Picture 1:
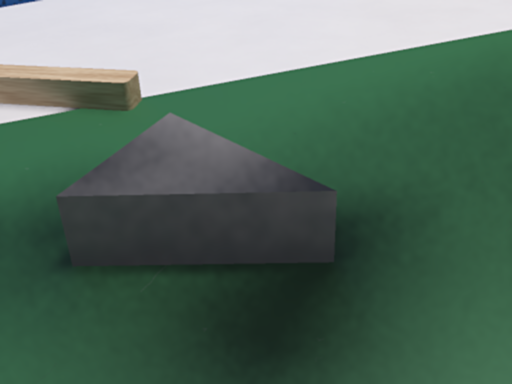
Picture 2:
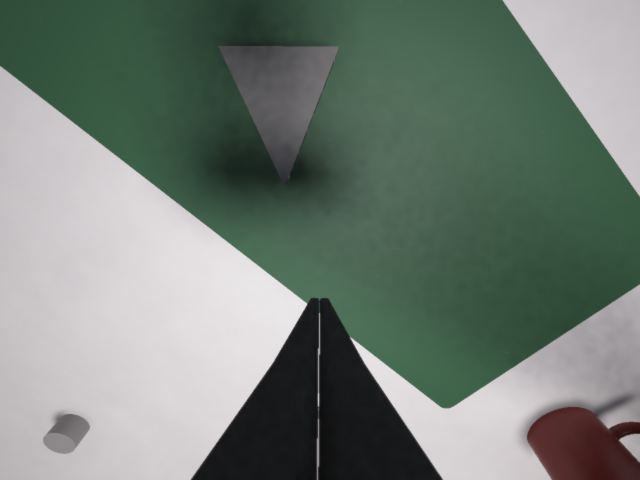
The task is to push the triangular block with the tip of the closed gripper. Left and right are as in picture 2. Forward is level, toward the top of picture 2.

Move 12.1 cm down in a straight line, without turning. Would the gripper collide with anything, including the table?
Yes.
